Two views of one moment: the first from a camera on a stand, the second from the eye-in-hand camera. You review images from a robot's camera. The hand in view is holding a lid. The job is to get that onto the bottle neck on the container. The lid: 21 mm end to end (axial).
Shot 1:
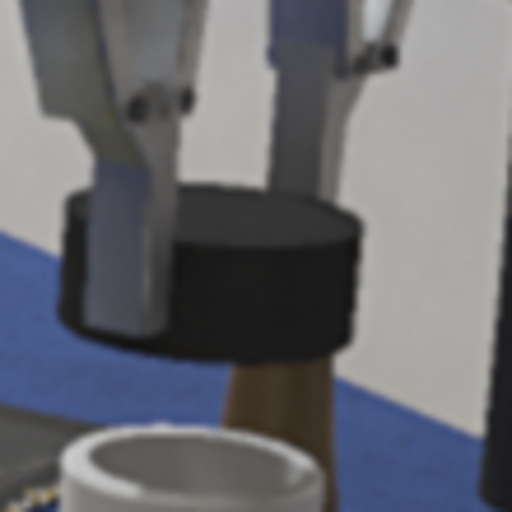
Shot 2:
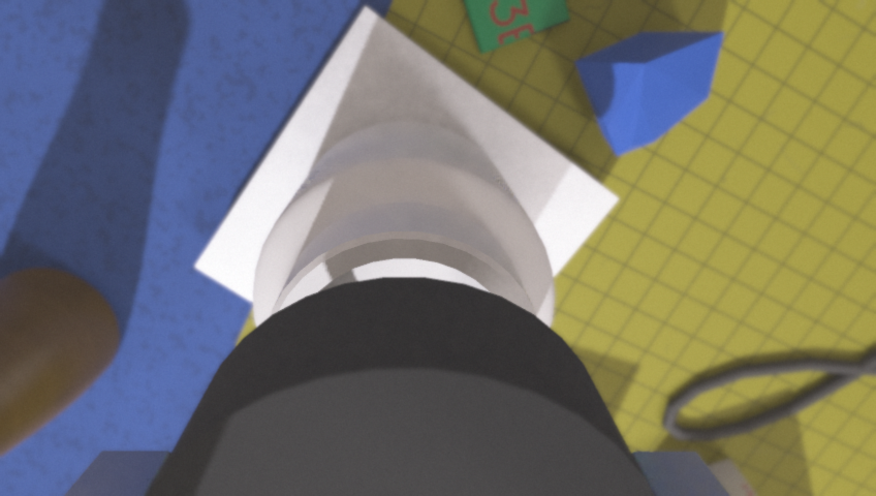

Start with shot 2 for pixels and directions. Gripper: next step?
It's lined up and straight, so slide it straight on.
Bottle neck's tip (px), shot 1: (194, 463)
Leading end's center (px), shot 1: (205, 326)
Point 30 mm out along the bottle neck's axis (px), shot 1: (207, 299)
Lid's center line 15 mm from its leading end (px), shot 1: (211, 243)
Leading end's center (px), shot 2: (403, 468)
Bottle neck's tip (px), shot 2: (404, 367)
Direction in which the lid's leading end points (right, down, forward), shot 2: [-0.04, -0.32, 0.95]
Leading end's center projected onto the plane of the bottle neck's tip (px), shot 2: (404, 367)
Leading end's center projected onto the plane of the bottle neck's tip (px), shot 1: (193, 463)
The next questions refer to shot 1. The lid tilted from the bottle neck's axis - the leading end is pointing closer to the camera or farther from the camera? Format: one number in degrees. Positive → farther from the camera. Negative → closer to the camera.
0
